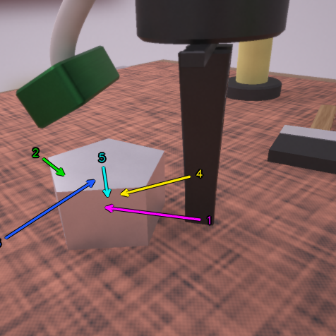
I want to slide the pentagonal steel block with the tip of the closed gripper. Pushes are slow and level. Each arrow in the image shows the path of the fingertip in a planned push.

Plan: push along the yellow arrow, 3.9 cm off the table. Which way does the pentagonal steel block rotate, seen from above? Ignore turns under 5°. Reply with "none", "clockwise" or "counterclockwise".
clockwise

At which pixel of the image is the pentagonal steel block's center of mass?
(108, 190)

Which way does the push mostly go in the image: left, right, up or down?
left

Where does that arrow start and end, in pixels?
From (189, 176) to (121, 194)
